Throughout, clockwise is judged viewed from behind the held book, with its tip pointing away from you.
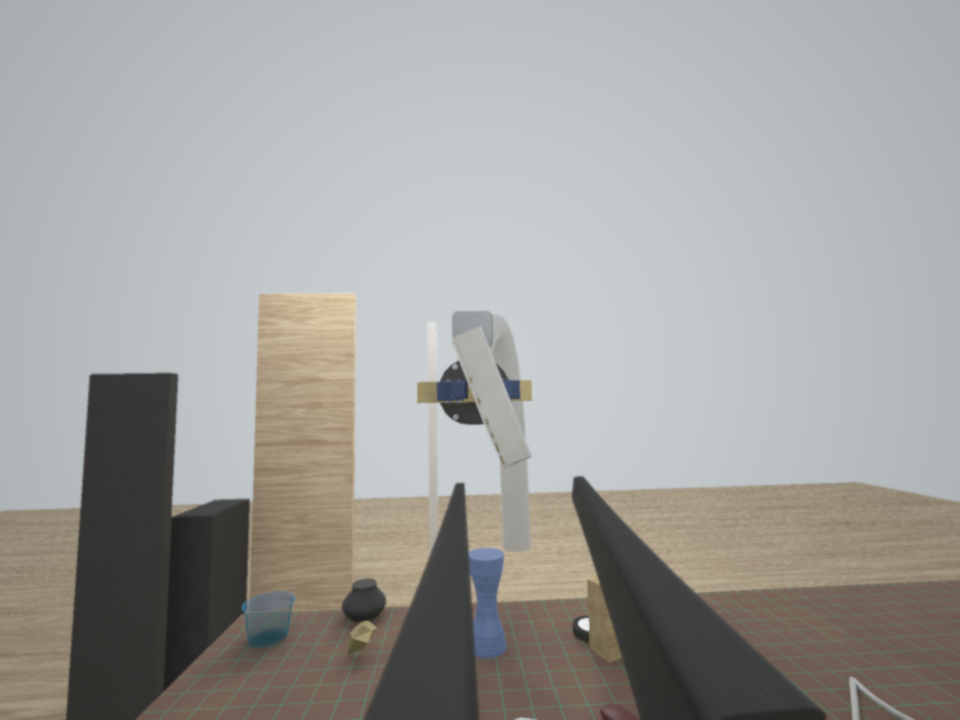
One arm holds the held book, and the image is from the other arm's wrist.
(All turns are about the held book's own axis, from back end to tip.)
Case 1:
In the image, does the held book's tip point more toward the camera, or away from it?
Toward
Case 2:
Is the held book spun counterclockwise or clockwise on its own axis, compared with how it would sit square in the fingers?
Clockwise
